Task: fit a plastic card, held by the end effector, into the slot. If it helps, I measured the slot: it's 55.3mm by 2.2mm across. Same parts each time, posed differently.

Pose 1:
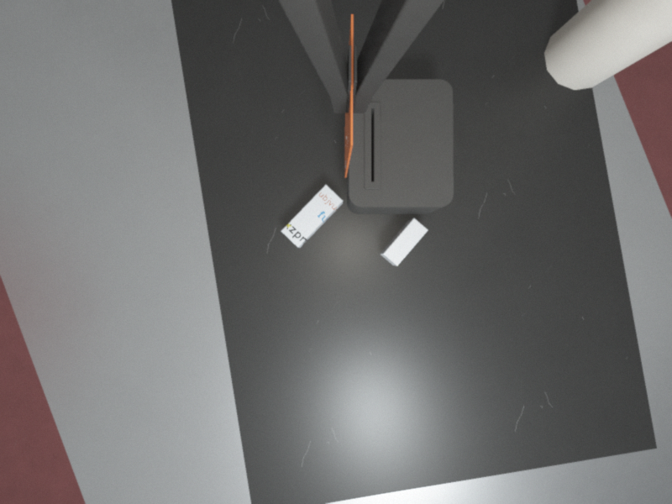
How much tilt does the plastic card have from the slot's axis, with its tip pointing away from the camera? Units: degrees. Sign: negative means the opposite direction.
5

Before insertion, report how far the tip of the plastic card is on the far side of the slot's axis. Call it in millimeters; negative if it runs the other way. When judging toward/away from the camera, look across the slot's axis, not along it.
-4.6

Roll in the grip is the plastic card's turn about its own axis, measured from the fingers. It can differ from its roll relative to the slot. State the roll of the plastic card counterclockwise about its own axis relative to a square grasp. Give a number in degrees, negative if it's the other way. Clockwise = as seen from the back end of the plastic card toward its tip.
0
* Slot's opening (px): (372,145)
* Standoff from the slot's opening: 13.7 mm

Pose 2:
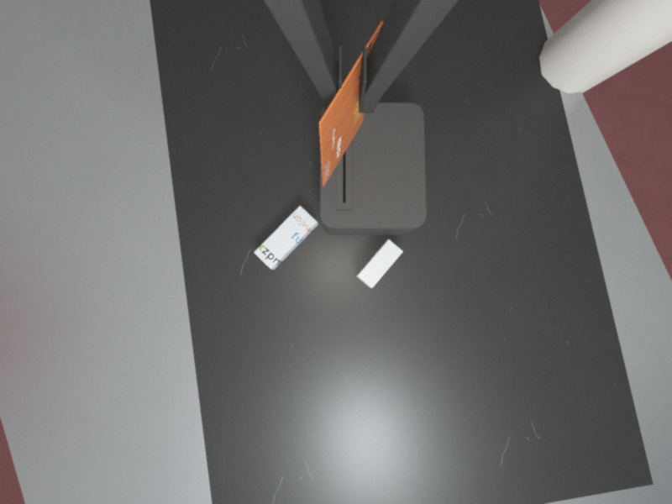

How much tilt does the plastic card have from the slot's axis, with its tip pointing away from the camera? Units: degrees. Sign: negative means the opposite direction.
-1

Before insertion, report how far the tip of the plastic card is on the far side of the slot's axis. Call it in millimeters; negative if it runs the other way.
3.7

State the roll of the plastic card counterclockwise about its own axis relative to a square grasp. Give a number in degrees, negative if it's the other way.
-30
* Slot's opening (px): (344,166)
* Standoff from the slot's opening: 14.1 mm
